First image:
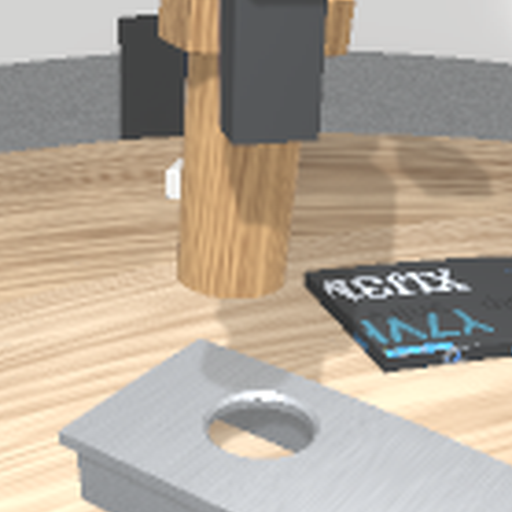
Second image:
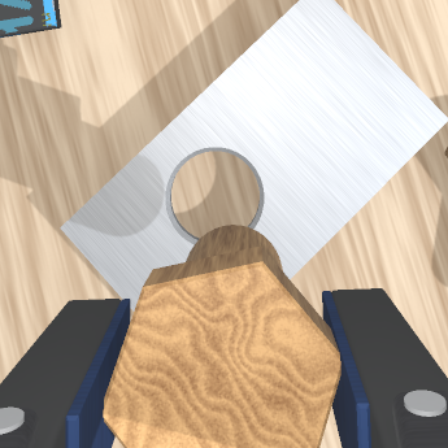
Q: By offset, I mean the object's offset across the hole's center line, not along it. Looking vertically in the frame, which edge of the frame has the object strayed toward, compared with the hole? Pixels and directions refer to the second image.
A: The bottom edge
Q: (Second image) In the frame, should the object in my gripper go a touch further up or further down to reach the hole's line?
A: up
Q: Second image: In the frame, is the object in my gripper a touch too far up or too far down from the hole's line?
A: down
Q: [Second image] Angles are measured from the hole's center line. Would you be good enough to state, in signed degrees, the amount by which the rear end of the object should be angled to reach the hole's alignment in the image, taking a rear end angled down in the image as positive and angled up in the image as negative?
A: +2°
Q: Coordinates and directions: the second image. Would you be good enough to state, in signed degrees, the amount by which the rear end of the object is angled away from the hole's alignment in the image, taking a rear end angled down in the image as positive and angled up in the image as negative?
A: -2°
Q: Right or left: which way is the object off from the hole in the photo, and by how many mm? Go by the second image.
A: Right, 6 mm
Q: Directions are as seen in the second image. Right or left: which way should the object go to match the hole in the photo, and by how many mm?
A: Left, 6 mm
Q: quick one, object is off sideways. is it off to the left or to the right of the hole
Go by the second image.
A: to the right
